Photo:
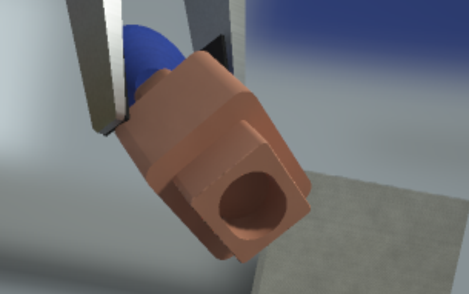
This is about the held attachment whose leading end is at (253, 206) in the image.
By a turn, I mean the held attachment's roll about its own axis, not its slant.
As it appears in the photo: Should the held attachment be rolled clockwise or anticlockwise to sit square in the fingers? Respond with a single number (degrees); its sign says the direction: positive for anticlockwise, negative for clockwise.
28.9
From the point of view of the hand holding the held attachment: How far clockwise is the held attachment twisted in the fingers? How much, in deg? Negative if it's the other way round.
-28.9
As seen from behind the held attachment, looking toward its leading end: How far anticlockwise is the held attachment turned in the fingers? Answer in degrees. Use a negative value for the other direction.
28.9
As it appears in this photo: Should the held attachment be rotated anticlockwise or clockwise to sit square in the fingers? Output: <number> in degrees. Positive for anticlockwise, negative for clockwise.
28.9
